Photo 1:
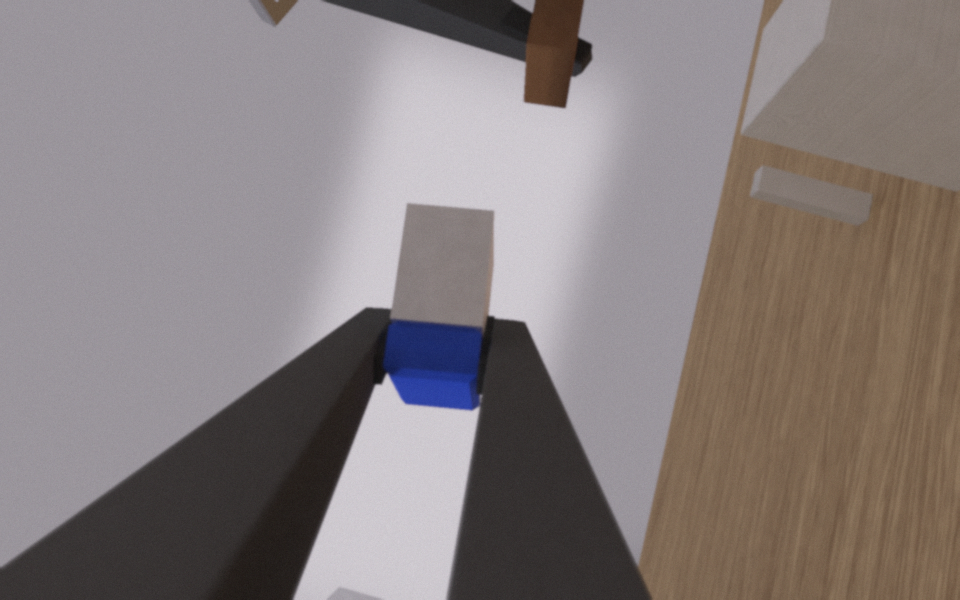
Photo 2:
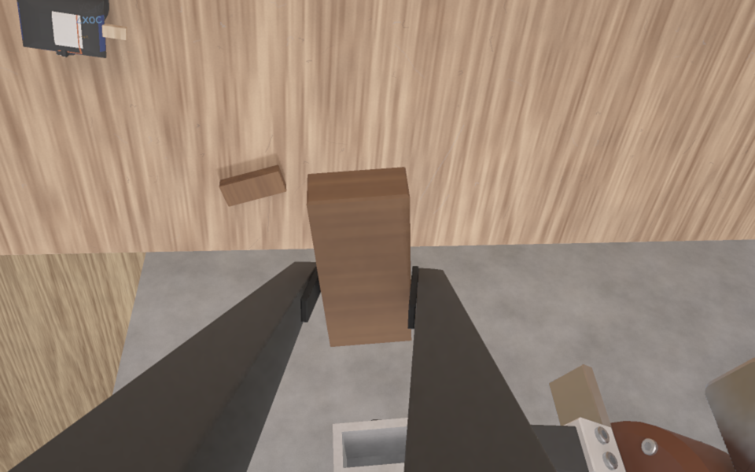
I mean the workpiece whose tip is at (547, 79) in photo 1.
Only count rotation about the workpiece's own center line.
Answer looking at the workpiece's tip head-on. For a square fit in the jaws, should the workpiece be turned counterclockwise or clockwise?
counterclockwise
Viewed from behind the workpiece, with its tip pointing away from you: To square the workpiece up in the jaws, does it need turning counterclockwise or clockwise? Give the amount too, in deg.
clockwise, 9°
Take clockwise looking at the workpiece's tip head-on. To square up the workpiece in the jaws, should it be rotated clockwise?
no
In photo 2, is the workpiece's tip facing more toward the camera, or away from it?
away
